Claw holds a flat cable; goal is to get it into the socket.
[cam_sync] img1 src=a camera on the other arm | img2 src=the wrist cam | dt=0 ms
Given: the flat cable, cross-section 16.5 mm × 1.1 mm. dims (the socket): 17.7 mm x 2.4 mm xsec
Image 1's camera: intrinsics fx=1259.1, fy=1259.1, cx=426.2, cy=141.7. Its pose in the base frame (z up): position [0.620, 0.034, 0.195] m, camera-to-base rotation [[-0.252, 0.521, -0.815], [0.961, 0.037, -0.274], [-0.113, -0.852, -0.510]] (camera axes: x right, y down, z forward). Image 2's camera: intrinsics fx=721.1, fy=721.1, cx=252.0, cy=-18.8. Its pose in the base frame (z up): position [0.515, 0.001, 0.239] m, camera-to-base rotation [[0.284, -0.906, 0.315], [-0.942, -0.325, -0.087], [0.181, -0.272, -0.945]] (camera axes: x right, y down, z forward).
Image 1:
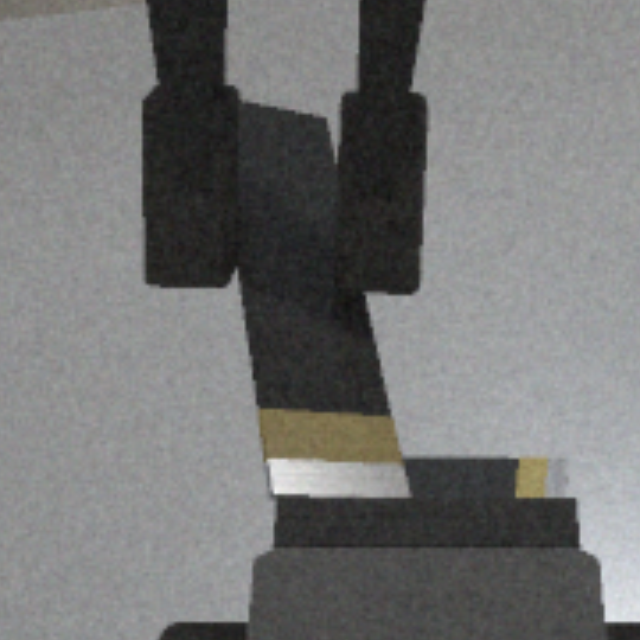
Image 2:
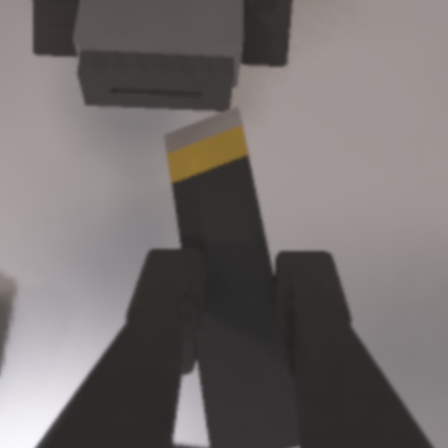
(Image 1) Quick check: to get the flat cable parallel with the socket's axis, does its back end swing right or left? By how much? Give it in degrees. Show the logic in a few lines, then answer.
Leading end at (342, 498)
50 mm back along its center line: (277, 144)
If it were straight, that would be at (358, 140)
The difference has a component of 80.4 px left
At about 7.6 px/mm, that's 80.4 / 7.6 = 10.6 mm
Its back end leans asin(10.6 / 50) = 12° that way, so its leading end points right
Answer: Right, 12°
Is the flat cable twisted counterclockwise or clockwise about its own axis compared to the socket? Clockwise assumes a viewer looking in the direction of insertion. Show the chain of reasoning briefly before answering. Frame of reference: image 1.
Across its leading end, its midline runs from (271, 496) to (408, 500)
Matched to the socket, that would run from (265, 514) to (417, 483)
So it's rolled about 29° counterclockwise
Answer: Counterclockwise
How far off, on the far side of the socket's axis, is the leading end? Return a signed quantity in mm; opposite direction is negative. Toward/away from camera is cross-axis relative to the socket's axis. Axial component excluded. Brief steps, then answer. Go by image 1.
Image 1: leading end at (342, 498), socket at (426, 526)
Image 2: leading end at (201, 121), socket at (156, 93)
Let g be the gap along the axis, d the offset away from image 1's camera, and s the offset to the right in image 1
s ≈ -8.9 mm
In image 1 it looks 2.9 mm out along the axis: 0.92 g - 0.39 d - 0.01 s = 2.9
In image 2 it looks 4.9 mm out along the axis: 0.9 g + 0.44 d + 0.05 s = 4.9
Solving: g = 4.4 mm, d = 3.2 mm
Answer: 3.2
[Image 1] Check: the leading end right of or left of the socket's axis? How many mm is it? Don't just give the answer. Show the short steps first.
Leading end at (342, 498), socket at (426, 526)
Gap along the axis ≈ 4.3 mm
Pushed straight in, it lands at (340, 537)
Its miss has a component of 86.0 px left
Scale that way ≈ 9.64 px/mm
Offset = 86.0 / 9.64 = 8.9 mm
Answer: Left, 8.9 mm
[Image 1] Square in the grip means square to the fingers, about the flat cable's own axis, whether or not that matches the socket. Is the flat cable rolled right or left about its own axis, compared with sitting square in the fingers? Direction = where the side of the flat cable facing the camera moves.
Right
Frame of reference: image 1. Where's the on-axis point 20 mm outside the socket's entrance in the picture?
(426, 356)
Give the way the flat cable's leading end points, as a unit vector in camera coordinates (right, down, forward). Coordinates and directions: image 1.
[0.21, 0.76, -0.62]
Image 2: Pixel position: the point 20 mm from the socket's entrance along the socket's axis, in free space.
(147, 193)
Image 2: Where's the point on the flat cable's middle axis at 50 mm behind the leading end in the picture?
(251, 409)
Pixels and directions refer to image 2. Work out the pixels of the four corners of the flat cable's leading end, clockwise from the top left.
(163, 135), (236, 106), (239, 108), (166, 136)
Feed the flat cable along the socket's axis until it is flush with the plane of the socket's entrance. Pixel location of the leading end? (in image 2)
(202, 101)
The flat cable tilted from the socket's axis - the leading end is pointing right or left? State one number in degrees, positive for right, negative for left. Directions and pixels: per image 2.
-12
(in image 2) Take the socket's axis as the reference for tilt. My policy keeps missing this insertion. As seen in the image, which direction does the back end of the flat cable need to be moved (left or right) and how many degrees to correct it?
Left, 12 degrees
